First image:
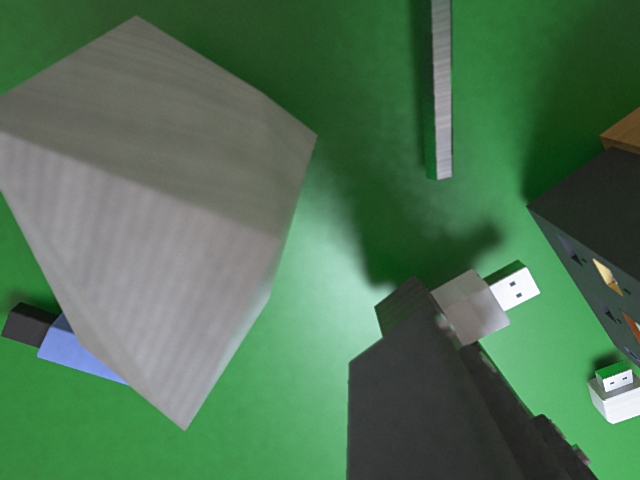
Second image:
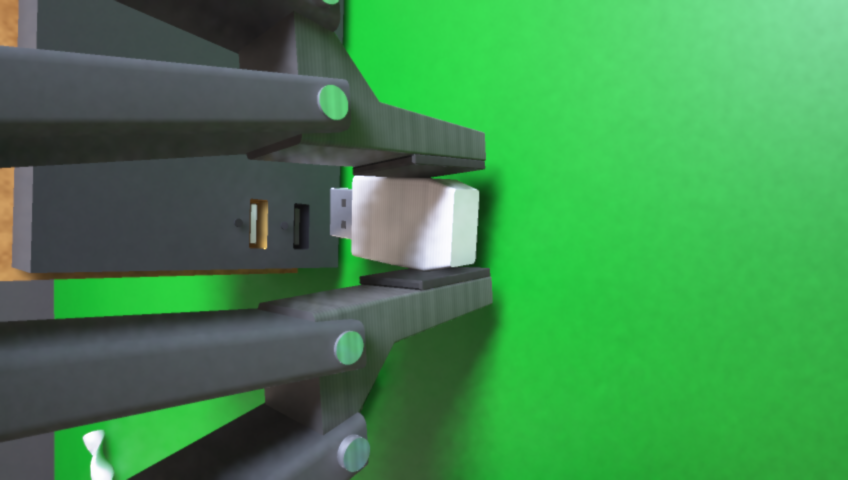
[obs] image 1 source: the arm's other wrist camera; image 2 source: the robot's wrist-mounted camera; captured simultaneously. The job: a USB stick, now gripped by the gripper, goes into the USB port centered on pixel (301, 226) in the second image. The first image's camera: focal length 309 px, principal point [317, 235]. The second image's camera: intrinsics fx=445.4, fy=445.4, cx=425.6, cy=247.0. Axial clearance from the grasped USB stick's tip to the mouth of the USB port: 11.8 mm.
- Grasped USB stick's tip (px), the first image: [529, 275]
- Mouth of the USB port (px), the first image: [570, 250]
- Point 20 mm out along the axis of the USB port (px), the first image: [505, 290]
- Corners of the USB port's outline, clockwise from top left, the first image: [555, 232], [569, 242], [584, 267], [570, 258]
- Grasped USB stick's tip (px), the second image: [337, 211]
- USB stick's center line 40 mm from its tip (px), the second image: [460, 227]
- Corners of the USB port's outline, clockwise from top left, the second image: [294, 202], [309, 204], [308, 249], [293, 249]
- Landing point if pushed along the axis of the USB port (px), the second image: [310, 213]
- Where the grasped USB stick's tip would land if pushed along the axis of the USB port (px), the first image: [567, 252]

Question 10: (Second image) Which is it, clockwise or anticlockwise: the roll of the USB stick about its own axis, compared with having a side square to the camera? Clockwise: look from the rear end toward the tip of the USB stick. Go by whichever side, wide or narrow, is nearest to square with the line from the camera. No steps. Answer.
Anticlockwise

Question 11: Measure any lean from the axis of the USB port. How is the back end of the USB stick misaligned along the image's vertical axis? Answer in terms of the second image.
Tilted down

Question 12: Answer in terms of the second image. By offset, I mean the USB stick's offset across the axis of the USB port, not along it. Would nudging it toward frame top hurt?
Yes

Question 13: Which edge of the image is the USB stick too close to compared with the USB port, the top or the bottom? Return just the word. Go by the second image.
top

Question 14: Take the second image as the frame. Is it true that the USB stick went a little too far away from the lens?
Yes

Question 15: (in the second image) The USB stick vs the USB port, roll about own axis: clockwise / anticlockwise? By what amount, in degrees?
Anticlockwise, 6°

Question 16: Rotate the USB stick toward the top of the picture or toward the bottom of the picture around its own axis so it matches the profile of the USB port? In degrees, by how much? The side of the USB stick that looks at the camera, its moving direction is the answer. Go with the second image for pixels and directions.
Up, 6°

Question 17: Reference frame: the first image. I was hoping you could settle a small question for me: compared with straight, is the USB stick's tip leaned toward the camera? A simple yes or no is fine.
No

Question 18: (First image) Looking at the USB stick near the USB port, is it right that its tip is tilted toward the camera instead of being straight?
No
